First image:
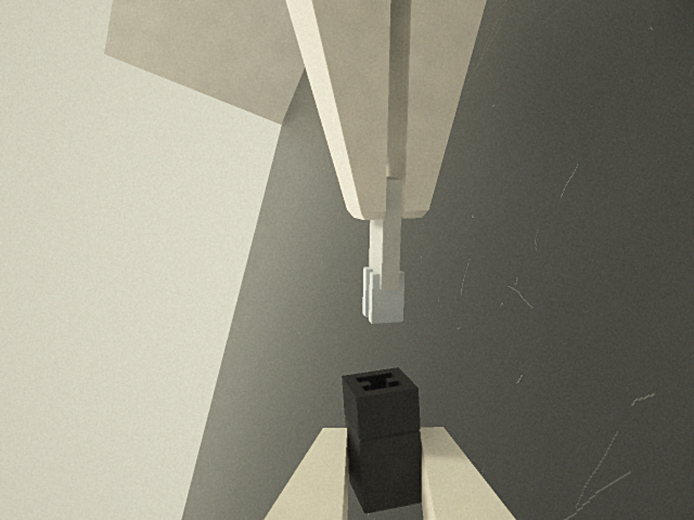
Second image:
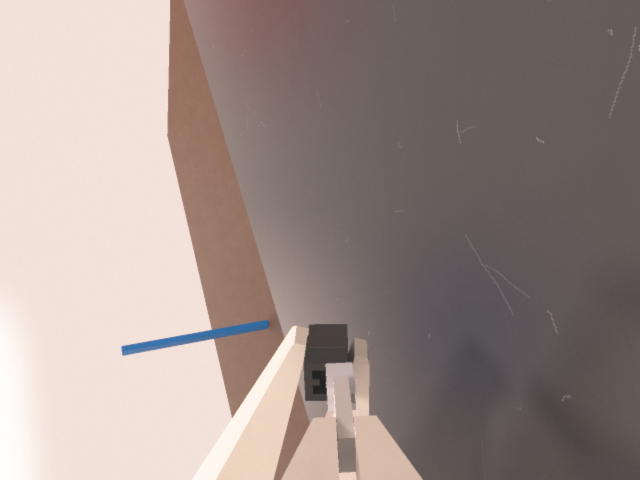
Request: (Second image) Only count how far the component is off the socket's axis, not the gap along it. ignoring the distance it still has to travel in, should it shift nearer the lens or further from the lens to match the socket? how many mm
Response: further from the lens, 9.3 mm

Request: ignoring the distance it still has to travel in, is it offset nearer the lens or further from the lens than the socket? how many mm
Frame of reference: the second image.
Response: nearer the lens, 9.3 mm

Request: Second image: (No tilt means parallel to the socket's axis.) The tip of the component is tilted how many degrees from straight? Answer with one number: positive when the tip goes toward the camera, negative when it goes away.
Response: +3°

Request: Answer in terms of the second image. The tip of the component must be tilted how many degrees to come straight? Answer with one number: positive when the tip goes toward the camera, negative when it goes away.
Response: -3°

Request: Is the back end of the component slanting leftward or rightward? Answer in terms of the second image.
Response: It slants rightward.

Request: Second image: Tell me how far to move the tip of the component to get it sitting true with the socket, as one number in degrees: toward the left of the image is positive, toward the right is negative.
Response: -4°

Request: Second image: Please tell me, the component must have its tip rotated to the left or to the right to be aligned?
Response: To the right.

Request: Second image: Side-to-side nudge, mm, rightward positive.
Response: -3.4 mm

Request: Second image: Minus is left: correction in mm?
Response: -3.4 mm
